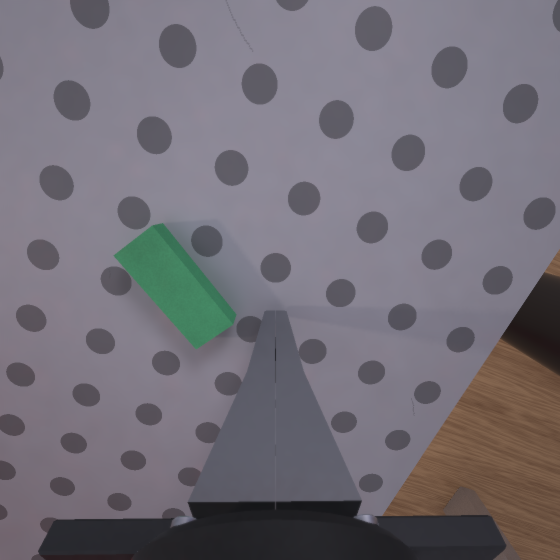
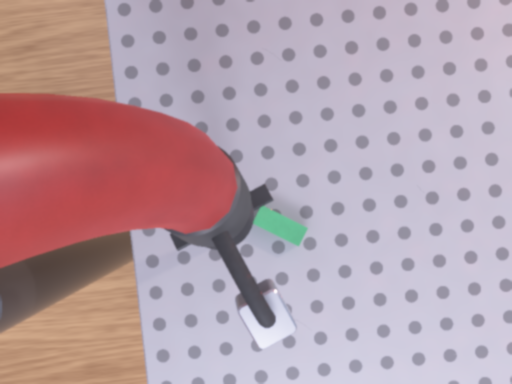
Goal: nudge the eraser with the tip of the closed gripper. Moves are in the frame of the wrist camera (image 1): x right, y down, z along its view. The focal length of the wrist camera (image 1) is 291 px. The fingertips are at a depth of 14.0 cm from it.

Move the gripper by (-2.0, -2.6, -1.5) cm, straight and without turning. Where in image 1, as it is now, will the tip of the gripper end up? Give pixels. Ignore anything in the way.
(227, 257)

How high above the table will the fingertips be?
1.1 cm

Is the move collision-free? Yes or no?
Yes

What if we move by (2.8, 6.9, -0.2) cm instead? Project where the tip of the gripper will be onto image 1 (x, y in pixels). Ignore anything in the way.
(334, 461)
